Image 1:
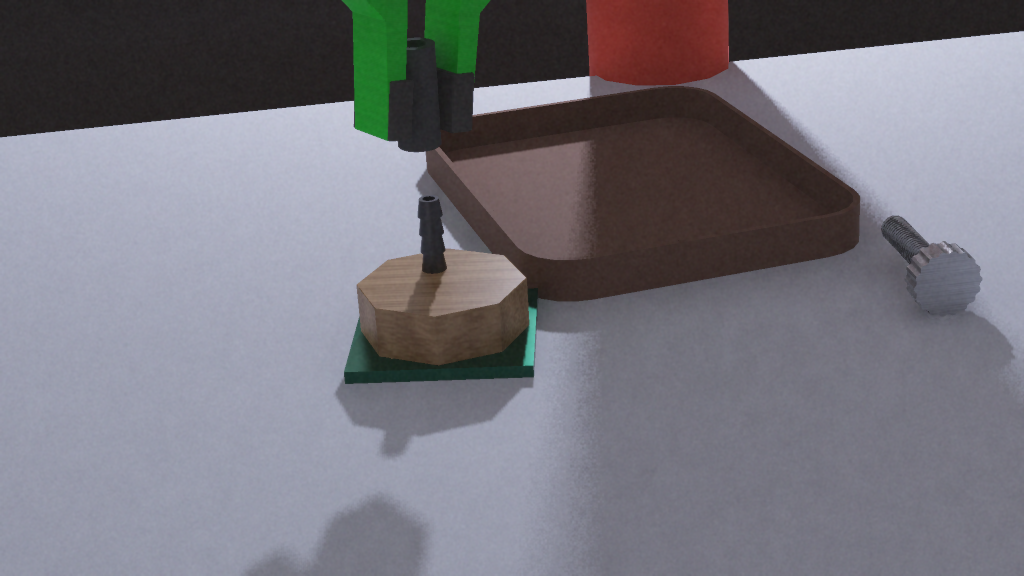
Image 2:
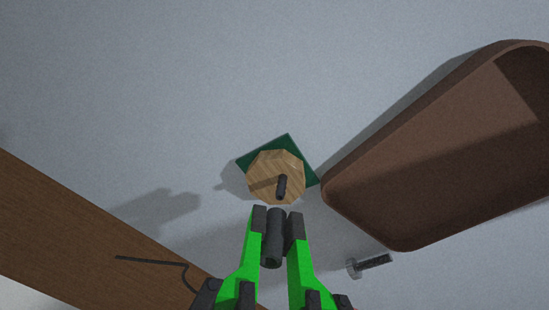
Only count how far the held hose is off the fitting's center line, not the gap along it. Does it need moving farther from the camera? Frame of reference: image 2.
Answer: Yes.
